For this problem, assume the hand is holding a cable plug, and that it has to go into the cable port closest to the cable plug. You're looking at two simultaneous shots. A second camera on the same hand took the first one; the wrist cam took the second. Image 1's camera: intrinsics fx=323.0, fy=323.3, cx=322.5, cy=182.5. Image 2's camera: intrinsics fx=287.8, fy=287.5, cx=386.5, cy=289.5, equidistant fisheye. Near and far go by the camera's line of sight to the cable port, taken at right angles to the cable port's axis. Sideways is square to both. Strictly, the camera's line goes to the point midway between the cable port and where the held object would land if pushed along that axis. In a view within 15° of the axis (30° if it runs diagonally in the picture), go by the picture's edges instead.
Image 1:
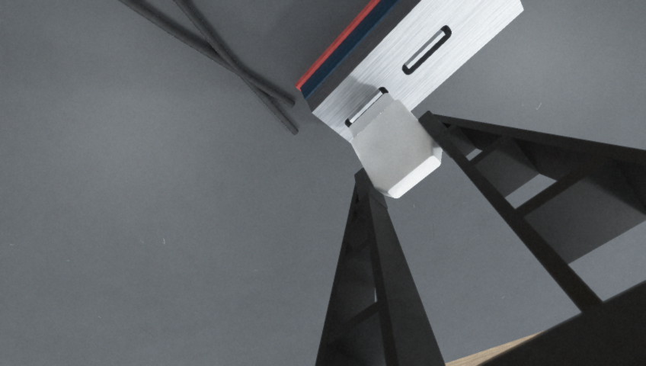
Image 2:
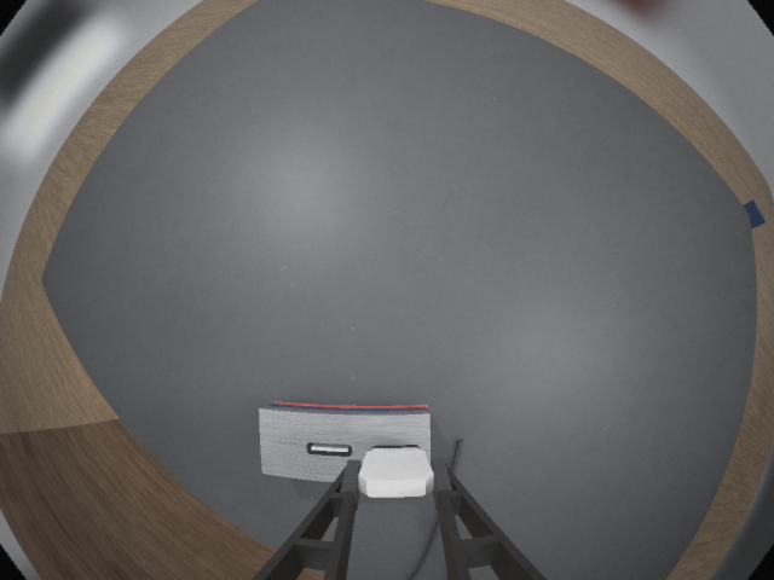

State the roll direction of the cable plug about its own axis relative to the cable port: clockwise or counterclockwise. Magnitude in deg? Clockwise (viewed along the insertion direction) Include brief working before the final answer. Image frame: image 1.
Across its leading end, its midline runs from (351, 132) to (390, 94)
Matched to the cable port, that would run from (351, 132) to (390, 94)
So it's rolled about 0°
Answer: 0°
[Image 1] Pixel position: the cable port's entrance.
(366, 108)
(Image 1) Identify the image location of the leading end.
(370, 114)
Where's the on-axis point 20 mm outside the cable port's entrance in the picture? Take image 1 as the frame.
(380, 128)
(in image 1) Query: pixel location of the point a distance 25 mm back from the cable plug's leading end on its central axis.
(388, 141)
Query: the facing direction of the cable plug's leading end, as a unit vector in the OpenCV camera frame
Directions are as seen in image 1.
[-0.24, -0.66, 0.71]
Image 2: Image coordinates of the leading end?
(395, 453)
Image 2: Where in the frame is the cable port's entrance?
(395, 451)
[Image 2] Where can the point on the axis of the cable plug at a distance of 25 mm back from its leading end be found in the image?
(395, 467)
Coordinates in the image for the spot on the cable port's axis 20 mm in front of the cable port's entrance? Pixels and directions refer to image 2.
(395, 461)
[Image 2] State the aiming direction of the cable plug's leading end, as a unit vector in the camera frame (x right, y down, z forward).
[0.02, 0.27, 0.96]
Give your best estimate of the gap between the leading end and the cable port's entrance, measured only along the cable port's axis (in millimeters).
6.0 mm
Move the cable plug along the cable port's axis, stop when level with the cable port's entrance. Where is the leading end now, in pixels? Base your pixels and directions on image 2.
(395, 451)
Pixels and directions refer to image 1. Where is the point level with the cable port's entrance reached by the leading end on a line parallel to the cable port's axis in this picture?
(366, 108)
